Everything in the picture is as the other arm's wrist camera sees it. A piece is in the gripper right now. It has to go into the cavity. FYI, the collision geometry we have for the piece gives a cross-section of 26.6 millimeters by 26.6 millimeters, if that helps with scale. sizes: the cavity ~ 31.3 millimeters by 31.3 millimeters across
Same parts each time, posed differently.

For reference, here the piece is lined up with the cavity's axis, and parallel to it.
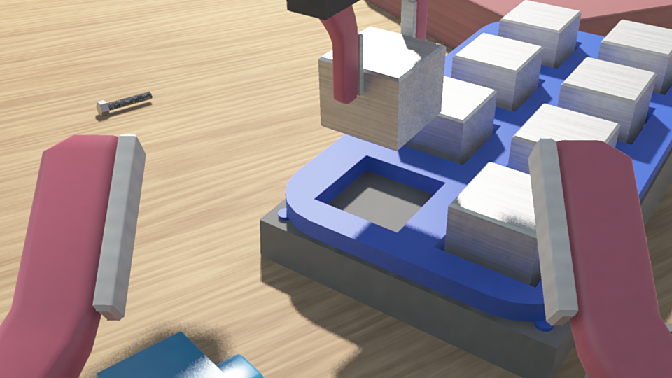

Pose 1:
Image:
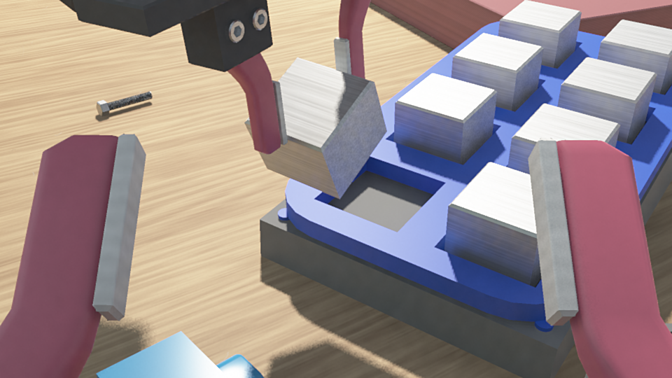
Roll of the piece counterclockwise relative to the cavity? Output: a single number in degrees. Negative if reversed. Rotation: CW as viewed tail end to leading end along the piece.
0
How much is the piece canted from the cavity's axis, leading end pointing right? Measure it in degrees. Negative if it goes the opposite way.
11
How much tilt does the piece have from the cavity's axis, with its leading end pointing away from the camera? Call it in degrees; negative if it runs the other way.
19
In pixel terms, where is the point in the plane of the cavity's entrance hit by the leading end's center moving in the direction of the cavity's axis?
(329, 207)
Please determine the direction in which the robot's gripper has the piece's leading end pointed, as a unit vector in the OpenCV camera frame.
[0.22, 0.57, 0.79]

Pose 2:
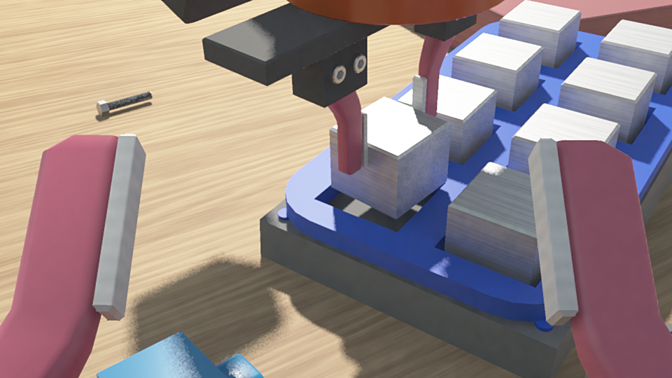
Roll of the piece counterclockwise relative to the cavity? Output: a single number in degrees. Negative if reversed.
-7
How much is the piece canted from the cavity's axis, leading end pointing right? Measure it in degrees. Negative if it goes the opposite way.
0
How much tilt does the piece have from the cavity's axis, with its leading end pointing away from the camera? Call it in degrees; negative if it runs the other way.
0
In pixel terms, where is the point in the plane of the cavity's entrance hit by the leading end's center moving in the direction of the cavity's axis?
(389, 190)
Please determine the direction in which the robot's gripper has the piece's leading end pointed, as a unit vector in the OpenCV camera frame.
[0.02, 0.82, 0.58]

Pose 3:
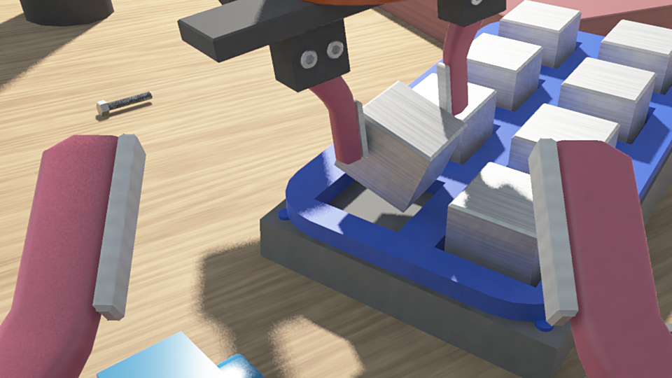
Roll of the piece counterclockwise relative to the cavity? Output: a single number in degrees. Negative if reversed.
2
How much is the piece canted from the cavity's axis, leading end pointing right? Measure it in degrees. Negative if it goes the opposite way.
-19
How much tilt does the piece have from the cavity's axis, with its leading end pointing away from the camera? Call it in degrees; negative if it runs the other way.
7
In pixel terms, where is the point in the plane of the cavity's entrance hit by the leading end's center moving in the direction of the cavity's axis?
(387, 188)
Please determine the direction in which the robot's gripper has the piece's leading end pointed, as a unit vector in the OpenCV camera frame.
[-0.29, 0.70, 0.65]

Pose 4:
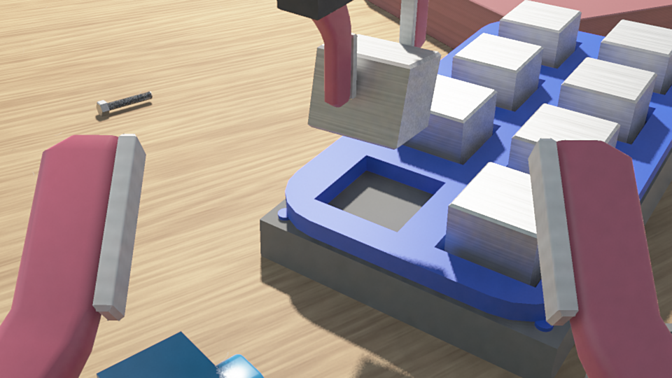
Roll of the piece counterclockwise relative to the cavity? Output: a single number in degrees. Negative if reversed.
9
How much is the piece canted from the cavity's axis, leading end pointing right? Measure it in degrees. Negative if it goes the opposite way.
-8
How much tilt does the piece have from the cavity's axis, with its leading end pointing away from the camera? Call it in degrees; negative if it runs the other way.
-13
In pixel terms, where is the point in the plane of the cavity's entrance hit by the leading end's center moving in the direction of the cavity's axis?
(368, 213)
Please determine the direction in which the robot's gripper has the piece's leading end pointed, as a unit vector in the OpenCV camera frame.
[-0.13, 0.91, 0.38]

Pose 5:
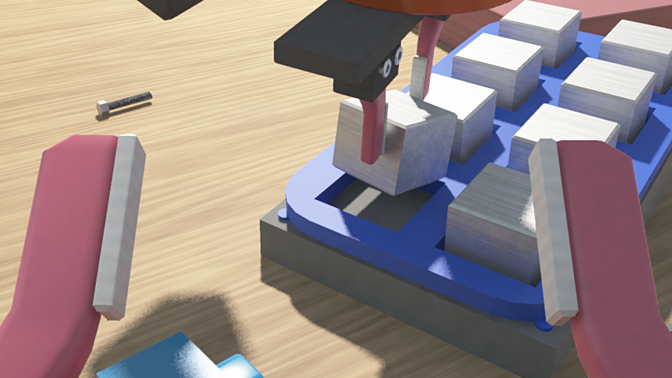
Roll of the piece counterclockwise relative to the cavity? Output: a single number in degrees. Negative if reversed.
-10
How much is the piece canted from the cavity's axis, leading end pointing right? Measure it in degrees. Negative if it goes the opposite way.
-8
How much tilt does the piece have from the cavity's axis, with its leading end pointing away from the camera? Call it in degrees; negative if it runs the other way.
-11
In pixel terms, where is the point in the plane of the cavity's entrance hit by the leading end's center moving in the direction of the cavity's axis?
(388, 182)
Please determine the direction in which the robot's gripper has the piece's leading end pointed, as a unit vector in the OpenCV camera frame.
[-0.12, 0.90, 0.42]
